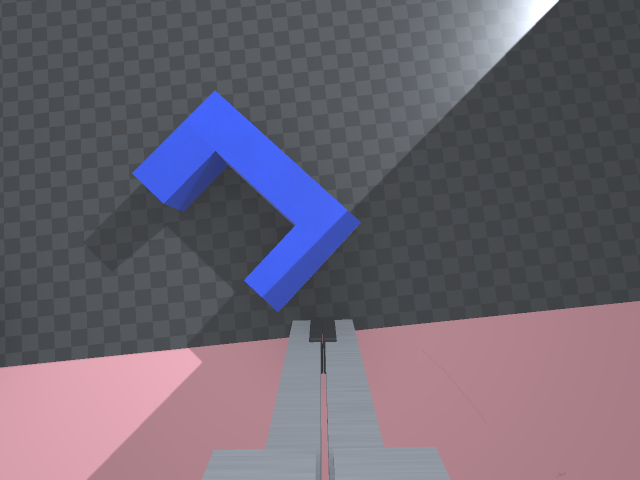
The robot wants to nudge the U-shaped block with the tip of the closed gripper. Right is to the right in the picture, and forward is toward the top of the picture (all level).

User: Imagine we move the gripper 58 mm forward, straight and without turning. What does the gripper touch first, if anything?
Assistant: The U-shaped block

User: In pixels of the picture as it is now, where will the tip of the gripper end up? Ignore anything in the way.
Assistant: (323, 212)

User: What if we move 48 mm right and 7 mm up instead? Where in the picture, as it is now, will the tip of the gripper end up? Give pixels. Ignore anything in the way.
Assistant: (428, 335)
